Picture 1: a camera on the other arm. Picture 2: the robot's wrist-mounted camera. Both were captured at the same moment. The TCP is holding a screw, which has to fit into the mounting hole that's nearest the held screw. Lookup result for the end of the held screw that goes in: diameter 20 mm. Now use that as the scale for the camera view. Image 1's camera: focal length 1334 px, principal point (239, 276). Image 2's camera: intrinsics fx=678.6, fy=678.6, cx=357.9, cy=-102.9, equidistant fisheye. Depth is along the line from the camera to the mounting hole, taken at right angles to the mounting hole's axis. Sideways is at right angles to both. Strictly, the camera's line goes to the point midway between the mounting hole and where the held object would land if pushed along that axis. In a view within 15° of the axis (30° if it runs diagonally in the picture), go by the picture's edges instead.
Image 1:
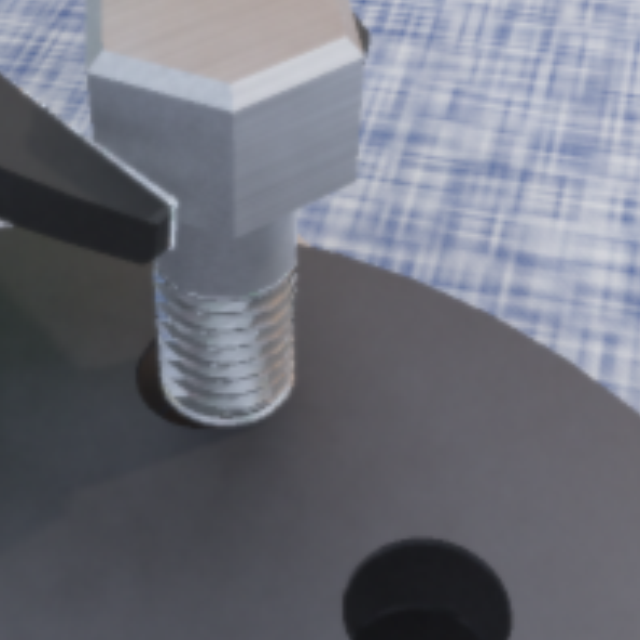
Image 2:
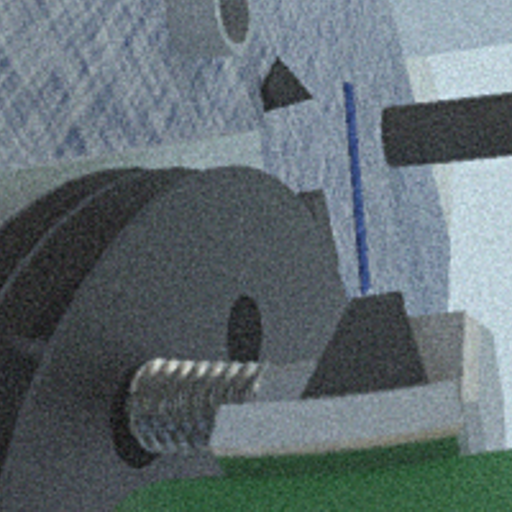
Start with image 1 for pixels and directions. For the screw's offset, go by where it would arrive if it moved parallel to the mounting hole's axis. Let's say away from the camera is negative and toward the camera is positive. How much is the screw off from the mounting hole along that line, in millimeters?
+2.4 mm

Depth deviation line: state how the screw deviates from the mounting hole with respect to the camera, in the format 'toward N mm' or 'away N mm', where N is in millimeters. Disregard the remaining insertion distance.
toward 2.4 mm

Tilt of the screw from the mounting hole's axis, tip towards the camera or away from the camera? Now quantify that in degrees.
towards, 2.7°

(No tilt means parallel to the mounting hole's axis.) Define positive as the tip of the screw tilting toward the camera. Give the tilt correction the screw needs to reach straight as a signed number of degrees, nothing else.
-2.7

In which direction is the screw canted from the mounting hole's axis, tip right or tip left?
left
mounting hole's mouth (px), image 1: (207, 371)
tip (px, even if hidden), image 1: (226, 378)
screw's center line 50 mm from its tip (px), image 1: (221, 98)
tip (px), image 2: (154, 405)
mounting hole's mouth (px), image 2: (142, 416)
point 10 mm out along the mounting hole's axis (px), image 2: (189, 424)
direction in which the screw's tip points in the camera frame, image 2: [-0.95, 0.23, 0.20]
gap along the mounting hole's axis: 0.7 mm
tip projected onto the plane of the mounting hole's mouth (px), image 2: (151, 405)
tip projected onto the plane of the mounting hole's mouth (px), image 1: (226, 382)
